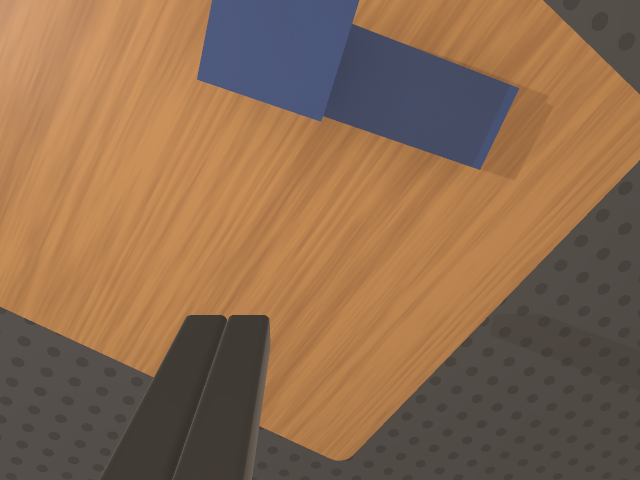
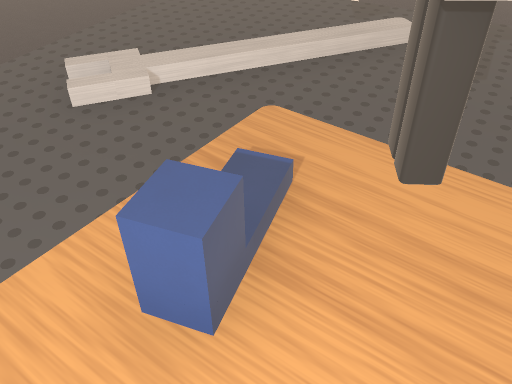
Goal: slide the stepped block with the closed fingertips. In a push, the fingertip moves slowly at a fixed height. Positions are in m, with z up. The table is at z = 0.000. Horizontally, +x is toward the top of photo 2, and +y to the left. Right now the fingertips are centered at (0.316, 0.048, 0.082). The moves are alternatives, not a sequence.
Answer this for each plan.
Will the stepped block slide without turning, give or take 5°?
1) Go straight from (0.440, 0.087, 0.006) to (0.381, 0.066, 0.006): No
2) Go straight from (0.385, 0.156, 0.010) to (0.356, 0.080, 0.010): No
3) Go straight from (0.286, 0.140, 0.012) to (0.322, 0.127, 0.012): Yes
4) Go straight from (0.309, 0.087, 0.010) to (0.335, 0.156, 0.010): No
